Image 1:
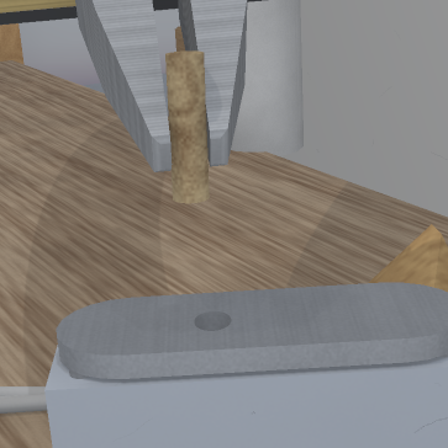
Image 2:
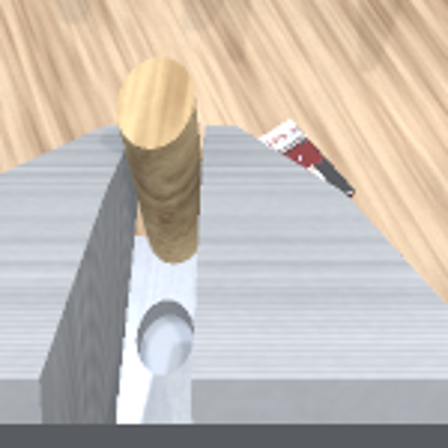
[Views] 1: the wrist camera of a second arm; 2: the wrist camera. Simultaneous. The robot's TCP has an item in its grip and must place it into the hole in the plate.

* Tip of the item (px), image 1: (191, 197)
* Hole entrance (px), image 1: (212, 320)
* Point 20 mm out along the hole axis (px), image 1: (206, 225)
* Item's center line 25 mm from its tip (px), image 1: (184, 60)
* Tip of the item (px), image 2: (177, 222)
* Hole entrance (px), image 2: (165, 336)
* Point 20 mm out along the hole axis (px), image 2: (155, 269)
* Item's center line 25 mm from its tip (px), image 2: (156, 108)
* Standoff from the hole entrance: 27 mm
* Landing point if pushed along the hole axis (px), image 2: (187, 318)
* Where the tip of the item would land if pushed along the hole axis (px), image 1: (199, 326)
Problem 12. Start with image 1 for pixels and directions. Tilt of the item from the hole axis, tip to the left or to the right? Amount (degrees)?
Left, 1 deg
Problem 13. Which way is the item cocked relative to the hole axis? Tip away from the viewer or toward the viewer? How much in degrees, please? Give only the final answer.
Toward, 4 deg
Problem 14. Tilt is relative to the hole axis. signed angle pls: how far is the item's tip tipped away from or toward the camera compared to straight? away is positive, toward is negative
-4°
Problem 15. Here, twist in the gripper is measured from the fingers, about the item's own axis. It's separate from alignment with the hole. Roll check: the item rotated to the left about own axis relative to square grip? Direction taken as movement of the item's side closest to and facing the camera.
Yes
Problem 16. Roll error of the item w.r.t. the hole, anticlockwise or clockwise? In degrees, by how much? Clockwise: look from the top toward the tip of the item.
Clockwise, 2 deg
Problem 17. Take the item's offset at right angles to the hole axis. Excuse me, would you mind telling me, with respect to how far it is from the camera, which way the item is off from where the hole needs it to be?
Too near the camera
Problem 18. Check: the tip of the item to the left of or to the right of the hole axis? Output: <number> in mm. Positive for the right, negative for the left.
-3
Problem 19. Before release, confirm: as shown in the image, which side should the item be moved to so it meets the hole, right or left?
Right
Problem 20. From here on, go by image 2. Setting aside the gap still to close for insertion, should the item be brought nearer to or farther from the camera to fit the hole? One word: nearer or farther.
nearer
